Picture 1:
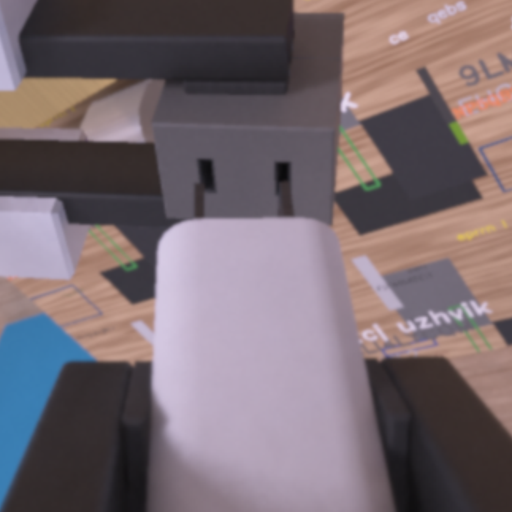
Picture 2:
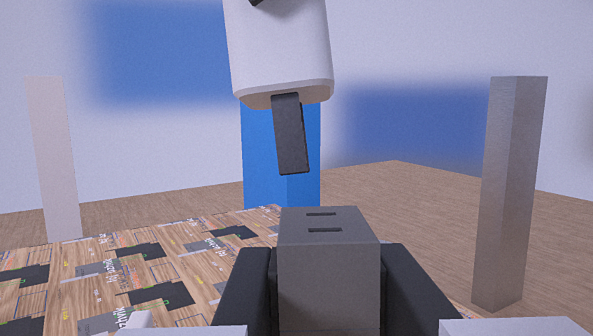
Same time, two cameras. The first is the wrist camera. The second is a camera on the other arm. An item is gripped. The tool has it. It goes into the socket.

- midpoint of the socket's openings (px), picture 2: (323, 221)

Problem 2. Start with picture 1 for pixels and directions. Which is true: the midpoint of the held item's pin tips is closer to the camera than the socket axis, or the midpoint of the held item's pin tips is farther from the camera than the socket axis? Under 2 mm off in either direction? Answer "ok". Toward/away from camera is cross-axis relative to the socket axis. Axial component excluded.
closer

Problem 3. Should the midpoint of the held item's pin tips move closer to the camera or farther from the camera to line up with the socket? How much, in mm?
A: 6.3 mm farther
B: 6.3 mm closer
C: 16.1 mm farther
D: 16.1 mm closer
A

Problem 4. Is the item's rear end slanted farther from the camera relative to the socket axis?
no

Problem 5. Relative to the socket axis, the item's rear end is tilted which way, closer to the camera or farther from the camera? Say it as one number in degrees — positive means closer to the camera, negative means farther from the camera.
7
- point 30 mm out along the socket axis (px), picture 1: (218, 317)

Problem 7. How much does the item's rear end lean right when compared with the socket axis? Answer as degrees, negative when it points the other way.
9
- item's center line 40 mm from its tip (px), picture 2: (276, 9)
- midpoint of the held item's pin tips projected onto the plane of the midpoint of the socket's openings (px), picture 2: (297, 220)
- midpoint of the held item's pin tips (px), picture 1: (241, 197)
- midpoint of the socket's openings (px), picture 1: (244, 177)

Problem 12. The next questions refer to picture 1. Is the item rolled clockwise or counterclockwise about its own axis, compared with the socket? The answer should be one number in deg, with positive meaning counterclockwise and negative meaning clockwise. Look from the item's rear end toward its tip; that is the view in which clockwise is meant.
-4

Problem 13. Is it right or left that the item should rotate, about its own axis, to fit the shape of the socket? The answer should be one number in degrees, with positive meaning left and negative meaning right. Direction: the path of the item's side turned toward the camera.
4
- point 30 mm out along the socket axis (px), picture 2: (321, 94)
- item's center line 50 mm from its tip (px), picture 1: (262, 482)
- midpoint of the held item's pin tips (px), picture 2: (295, 174)
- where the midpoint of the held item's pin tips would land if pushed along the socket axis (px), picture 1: (250, 148)

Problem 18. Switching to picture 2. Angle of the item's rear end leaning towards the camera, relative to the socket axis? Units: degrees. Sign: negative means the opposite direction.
-10

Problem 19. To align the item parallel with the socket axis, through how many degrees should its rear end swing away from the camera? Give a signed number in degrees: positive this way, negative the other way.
-10
